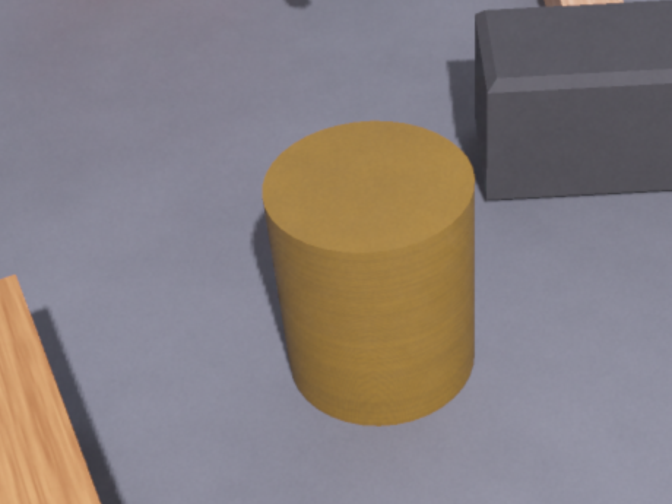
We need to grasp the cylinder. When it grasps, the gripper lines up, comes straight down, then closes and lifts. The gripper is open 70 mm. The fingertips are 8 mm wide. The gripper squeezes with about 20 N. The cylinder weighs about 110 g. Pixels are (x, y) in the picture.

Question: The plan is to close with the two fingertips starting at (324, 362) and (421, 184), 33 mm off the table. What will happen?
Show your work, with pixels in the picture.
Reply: Way in: clear.
The fingers overlap it by 27 mm from their tips.
Width at the pads: 50 mm
Once gripped, the pads press on it head-on.
Weight: about 110 g
Center of mass: (375, 274), 1 mm horizontally from the middle of where it's gripped
The pads can hold that.
Answer: It's held firmly, and lifts cleanly.
